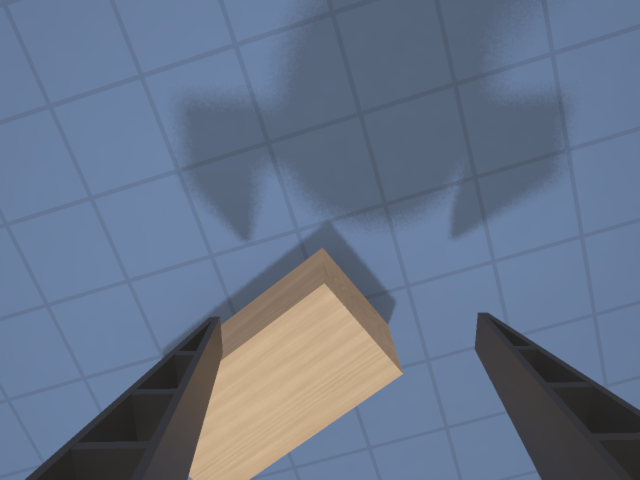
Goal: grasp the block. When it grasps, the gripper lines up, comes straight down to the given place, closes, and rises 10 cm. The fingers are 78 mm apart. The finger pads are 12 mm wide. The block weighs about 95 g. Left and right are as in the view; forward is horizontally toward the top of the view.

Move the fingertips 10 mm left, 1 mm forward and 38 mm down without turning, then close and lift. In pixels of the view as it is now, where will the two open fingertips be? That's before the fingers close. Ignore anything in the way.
[211, 284] and [420, 281]

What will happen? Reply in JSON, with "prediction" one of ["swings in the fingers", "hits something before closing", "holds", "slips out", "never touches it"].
{"prediction": "slips out"}

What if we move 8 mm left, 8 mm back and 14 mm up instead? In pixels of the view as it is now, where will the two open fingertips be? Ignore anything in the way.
[186, 385] and [460, 380]

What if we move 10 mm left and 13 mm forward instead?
[186, 294] and [448, 291]
